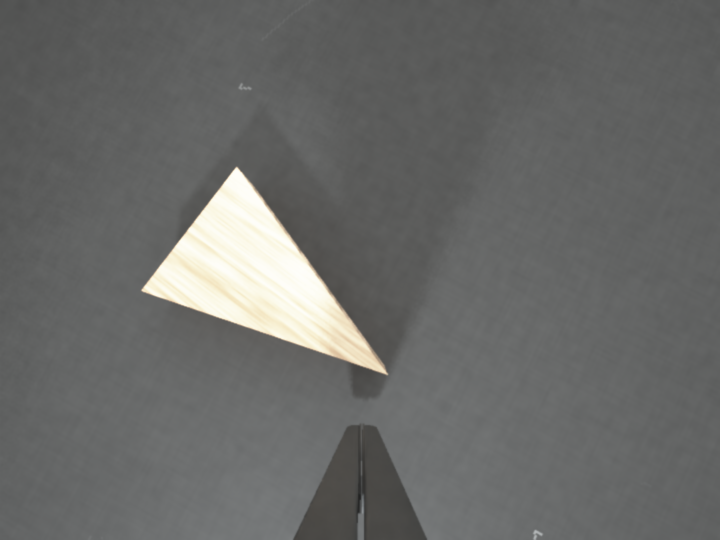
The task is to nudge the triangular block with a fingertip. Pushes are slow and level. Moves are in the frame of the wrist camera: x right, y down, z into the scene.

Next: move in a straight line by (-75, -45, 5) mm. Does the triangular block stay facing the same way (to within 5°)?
Yes

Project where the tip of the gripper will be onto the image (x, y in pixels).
(139, 292)

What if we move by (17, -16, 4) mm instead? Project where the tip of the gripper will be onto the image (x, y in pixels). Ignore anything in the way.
(412, 380)

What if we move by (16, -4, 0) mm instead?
(410, 420)

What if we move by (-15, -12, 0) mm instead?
(316, 396)
